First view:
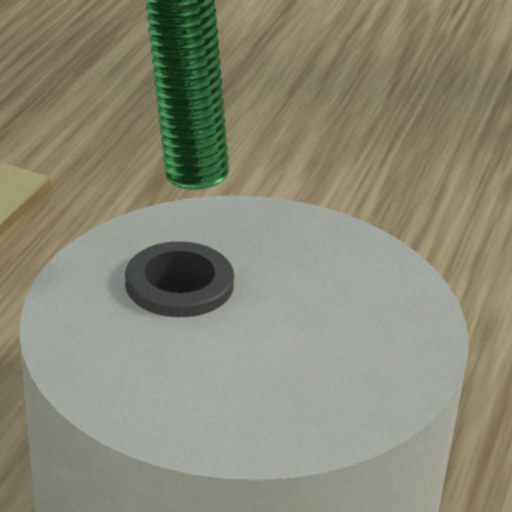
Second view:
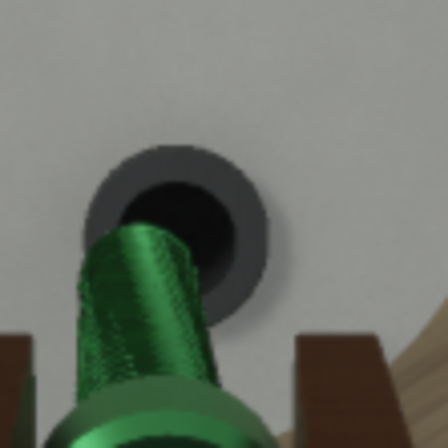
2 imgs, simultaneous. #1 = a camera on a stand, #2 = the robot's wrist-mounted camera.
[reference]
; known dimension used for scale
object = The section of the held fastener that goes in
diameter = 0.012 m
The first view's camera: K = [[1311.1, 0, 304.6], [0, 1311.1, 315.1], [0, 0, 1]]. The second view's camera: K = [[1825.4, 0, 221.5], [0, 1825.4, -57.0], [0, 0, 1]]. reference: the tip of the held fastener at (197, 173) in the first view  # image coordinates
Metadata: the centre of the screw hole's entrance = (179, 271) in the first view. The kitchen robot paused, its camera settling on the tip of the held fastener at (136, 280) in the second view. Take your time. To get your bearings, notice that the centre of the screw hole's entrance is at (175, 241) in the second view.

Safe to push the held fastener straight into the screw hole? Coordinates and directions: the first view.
No. Swing the held fastener's tail end 6° right, pivoting on its tip. Move the held fastener 3 mm left and 2 mm closer to the camera. Then slide it straight in.
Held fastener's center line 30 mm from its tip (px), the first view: (182, 21)
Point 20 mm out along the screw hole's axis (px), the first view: (180, 183)
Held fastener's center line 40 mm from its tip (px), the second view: (152, 430)
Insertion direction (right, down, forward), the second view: [0.00, -0.04, 1.00]
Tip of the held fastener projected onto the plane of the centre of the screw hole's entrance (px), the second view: (145, 237)
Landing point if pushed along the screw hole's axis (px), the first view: (195, 267)
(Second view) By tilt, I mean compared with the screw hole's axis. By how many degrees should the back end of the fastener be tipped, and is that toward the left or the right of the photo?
4°, toward the left.
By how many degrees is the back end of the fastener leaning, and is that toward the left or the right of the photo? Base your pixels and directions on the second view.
4°, toward the right.
